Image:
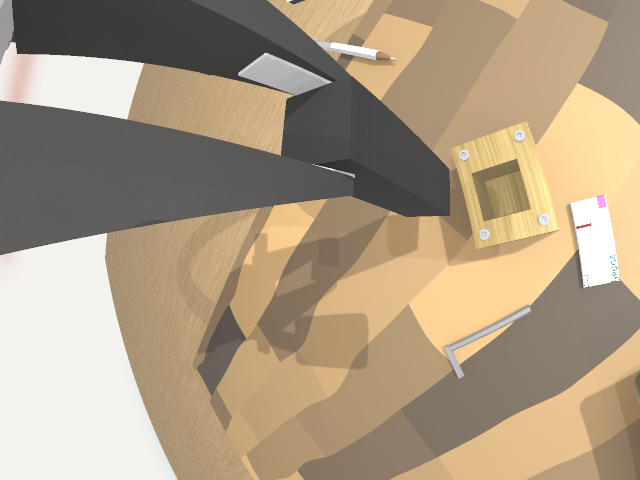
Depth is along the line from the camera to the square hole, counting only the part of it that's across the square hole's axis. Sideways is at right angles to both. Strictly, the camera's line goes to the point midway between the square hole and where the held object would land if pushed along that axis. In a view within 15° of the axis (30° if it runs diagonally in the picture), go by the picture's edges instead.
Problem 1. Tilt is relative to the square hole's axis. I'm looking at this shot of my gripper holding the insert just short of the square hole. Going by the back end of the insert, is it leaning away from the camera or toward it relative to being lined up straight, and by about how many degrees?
Toward the camera, 2°
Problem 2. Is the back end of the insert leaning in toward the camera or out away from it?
toward
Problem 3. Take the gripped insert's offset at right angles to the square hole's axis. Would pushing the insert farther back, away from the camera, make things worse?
Yes
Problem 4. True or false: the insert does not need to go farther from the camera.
True
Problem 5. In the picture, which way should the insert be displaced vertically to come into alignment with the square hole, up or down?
Up
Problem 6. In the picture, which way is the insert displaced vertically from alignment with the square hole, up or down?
Down
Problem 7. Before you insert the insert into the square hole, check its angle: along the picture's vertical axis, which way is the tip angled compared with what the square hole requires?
Down
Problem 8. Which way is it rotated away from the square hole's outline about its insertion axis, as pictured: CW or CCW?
CW
